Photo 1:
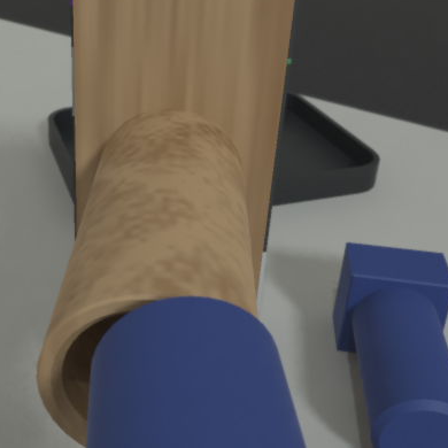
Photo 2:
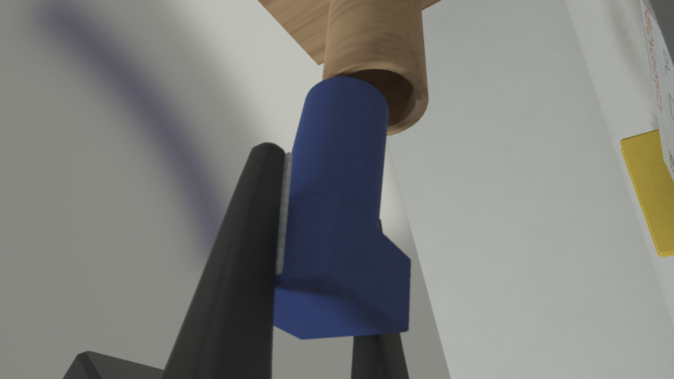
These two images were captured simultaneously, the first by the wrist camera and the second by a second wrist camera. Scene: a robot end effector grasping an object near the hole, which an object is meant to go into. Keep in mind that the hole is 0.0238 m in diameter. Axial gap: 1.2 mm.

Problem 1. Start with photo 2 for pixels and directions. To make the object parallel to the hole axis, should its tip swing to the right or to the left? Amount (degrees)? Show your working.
Tip at [346, 106]
50 mm back along its center line: [318, 270]
If it were straight, that would be at [337, 279]
The difference has a component of 17.8 px to the left
At about 4.68 px/mm, that's 17.8 / 4.68 = 3.8 mm
Its rear end leans asin(3.8 / 50) = 4° that way, so its tip points to the right
Answer: left, 4 degrees
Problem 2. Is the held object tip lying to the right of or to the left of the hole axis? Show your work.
Tip at [346, 106], hole at [373, 104]
Gap along the axis ≈ 1.2 mm
Pushed straight in, it lands at [347, 103]
Its miss has a component of 26.7 px to the left
Scale that way ≈ 3.57 px/mm
Offset = 26.7 / 3.57 = 7.5 mm
Answer: left
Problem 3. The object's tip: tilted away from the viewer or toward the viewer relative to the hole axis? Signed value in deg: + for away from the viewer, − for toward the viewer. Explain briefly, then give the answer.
If it were straight, the object would be seen about 47° from end-on
It's seen about 43° from end-on
Its rear end leans 47 - 43 = 4° toward the viewer, so its tip points away from the viewer
Answer: +4
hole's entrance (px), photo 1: [149, 388]
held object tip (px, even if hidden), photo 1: [184, 363]
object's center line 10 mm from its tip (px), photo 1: [191, 426]
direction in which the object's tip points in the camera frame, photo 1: [-0.05, -0.41, 0.91]
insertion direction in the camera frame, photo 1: [0.06, -0.43, 0.90]
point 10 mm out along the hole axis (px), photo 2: [373, 132]
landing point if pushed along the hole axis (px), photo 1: [185, 356]
